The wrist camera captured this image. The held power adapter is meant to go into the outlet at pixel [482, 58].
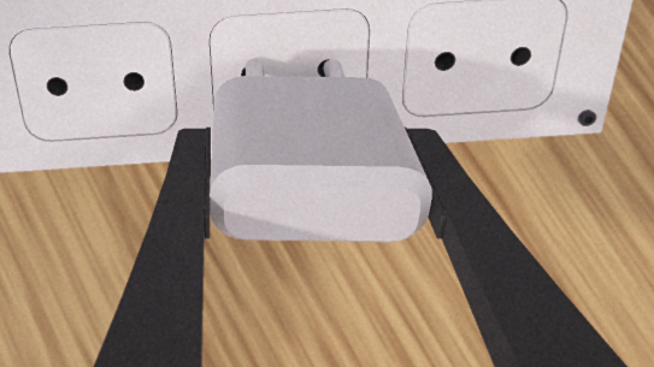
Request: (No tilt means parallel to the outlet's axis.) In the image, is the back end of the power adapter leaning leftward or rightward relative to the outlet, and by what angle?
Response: Leftward, 4°
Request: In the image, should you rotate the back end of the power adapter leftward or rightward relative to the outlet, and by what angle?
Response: Rightward, 4°
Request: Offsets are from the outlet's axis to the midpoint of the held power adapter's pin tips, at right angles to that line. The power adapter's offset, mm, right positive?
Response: -47.8 mm
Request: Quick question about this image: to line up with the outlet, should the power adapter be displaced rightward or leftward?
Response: It should be displaced rightward.
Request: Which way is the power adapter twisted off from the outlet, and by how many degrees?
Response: Clockwise, 3°
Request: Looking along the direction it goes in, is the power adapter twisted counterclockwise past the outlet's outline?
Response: No.
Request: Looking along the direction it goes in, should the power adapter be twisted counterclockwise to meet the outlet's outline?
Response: Yes.
